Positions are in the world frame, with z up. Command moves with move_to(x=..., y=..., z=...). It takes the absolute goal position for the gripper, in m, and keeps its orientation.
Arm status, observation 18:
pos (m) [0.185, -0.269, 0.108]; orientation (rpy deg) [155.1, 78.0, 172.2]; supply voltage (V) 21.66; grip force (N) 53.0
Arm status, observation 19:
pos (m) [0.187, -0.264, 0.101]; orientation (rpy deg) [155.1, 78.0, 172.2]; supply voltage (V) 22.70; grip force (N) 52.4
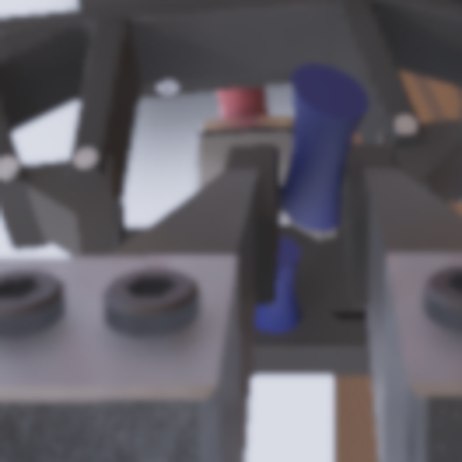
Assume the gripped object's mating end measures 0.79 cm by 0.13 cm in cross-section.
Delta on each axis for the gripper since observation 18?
[0.002, 0.005, -0.007]

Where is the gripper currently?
[0.187, -0.264, 0.101]
